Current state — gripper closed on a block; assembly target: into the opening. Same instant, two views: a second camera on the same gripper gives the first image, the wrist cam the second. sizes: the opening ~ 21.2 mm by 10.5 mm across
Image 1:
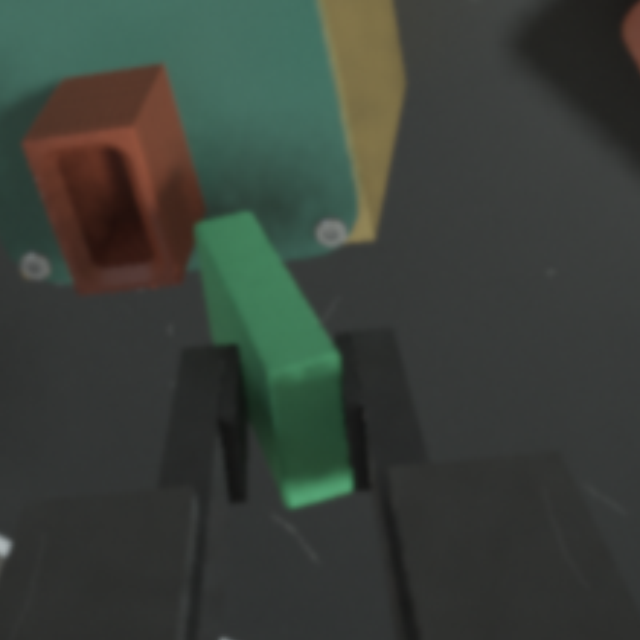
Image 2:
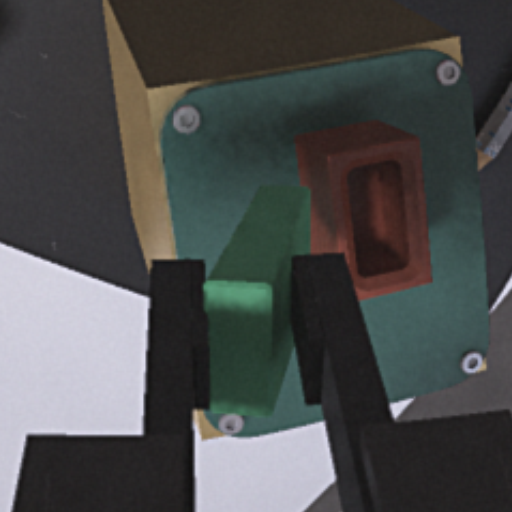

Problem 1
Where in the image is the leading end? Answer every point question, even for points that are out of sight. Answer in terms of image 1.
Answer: (231, 275)

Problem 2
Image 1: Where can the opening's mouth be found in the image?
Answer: (103, 216)

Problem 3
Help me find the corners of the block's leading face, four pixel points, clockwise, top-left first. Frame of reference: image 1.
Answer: (197, 225), (247, 213), (263, 323), (215, 336)

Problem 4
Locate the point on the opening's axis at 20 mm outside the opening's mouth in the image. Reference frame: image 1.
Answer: (66, 296)

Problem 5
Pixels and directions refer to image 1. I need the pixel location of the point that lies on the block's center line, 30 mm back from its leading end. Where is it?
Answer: (292, 395)

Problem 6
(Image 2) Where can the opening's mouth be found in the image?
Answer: (383, 222)

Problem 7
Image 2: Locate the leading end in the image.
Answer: (285, 240)

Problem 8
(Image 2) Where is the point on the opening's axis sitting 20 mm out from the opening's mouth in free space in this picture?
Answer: (427, 253)

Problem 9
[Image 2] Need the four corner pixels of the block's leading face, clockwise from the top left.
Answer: (262, 187), (307, 188), (307, 291), (264, 290)

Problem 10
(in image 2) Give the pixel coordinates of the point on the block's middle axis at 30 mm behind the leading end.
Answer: (250, 324)

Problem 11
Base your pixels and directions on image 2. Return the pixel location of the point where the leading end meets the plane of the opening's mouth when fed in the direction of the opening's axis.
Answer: (266, 221)

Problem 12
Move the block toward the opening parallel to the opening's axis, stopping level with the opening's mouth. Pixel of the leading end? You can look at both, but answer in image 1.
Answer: (243, 226)

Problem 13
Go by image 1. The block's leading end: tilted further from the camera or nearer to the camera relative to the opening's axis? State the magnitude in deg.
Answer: further, 15.1°

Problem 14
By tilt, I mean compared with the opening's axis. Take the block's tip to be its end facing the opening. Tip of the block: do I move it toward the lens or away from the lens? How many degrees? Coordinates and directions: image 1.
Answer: Toward the lens, 15.1°

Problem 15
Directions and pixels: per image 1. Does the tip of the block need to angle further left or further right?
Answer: Further right

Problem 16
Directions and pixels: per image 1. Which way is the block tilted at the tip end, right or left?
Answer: Left

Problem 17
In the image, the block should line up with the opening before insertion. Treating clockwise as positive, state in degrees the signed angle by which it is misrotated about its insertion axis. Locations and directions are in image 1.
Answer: +6.1°
